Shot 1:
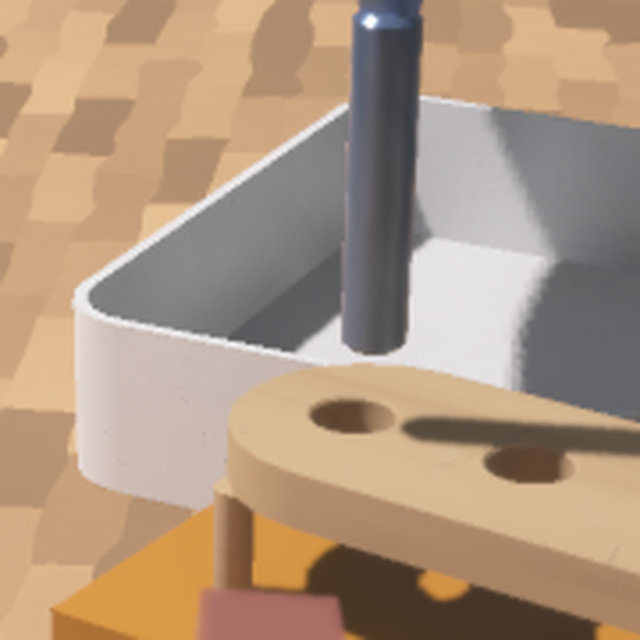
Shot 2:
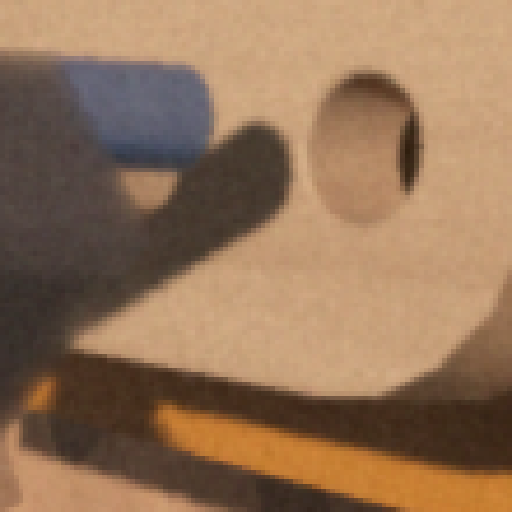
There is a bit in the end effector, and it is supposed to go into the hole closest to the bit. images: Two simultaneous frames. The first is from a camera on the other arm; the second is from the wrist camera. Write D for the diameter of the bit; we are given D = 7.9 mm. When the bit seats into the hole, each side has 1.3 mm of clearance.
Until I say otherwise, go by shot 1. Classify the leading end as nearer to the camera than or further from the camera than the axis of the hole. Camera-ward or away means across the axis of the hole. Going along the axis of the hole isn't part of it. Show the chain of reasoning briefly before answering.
Shot 1: leading end at (373, 345), hole at (354, 414)
Shot 2: leading end at (185, 119), hole at (357, 148)
Let g be the gap along the axis, d the offset away from shot 1's camera, and s the offset to the right in shot 1
s ≈ 2.0 mm
In shot 1 it looks 8.2 mm out along the axis: 0.91 g + 0.41 d = 8.2
In shot 2 it looks -1.3 mm across the axis (down is positive): 0.83 d + 0.55 s = -1.3
Solving: g = 10.3 mm, d = -2.9 mm
Final answer: nearer
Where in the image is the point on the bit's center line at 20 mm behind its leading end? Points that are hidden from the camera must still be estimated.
(380, 180)
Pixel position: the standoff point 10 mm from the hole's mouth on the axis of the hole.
(357, 337)
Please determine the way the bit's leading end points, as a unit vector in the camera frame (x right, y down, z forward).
[0.00, 0.84, 0.55]
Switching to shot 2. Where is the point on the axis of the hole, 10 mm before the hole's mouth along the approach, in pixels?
(217, 139)
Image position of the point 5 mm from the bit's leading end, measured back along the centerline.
(117, 114)
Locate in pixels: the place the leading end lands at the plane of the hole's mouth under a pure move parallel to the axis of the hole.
(324, 128)
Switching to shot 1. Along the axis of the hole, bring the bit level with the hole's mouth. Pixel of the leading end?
(370, 424)
